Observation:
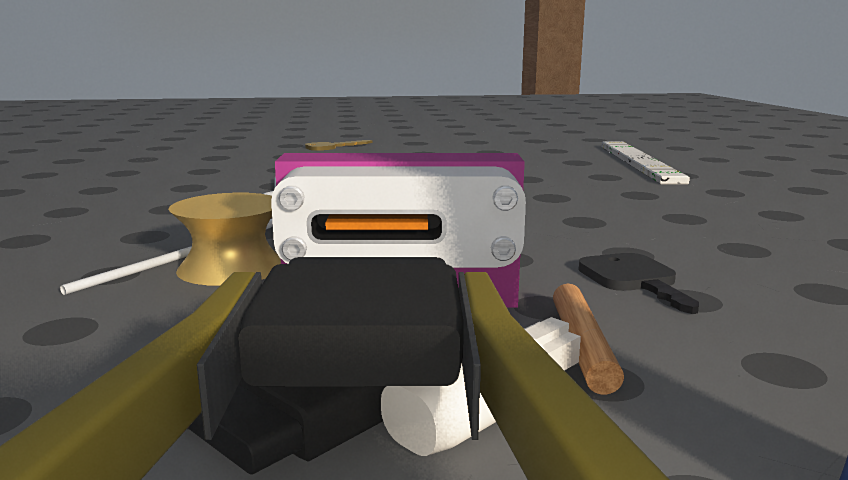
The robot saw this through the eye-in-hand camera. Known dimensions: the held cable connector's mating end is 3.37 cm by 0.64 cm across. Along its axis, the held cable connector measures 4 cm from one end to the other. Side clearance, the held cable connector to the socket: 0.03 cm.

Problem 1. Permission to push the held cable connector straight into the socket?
Yes. It's lined up and straight, so push it straight in.
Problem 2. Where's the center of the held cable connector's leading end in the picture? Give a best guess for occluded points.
(367,271)
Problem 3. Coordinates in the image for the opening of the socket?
(376,226)
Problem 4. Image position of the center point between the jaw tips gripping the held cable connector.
(360,301)
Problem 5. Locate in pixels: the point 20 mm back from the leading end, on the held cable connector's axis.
(360,306)
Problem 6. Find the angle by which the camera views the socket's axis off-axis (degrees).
16
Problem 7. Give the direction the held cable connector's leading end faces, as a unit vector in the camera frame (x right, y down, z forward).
[0.00, -0.29, 0.96]
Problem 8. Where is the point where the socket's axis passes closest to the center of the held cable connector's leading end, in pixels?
(367,271)
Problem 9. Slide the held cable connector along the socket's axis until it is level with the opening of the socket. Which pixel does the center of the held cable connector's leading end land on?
(376,226)
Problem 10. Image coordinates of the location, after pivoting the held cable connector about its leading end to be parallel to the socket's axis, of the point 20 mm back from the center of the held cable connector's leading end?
(360,306)
